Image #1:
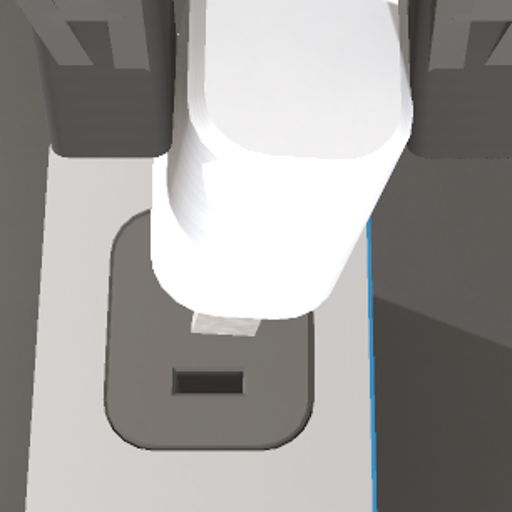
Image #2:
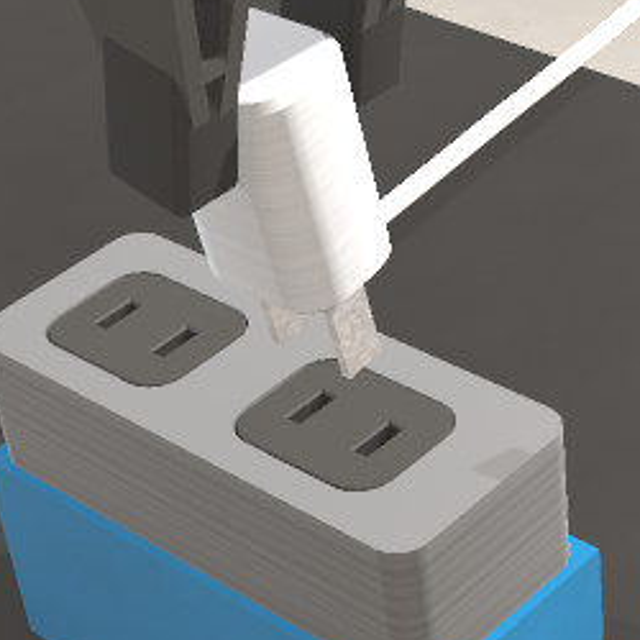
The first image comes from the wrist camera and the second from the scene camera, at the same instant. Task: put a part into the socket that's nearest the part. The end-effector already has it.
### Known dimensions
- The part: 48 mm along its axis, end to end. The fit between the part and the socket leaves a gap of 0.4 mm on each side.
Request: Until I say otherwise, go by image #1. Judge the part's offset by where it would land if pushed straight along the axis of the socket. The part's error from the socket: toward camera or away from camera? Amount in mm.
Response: Away from camera, 0.6 mm.
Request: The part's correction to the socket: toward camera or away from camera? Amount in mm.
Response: Toward camera, 0.6 mm.
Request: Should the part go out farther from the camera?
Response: No
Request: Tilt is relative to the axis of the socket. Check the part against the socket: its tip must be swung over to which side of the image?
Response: Right
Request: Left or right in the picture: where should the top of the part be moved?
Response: Left
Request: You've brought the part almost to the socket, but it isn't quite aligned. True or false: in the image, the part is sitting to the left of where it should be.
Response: False
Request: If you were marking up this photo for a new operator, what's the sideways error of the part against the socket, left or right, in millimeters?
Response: Right, 2.0 mm
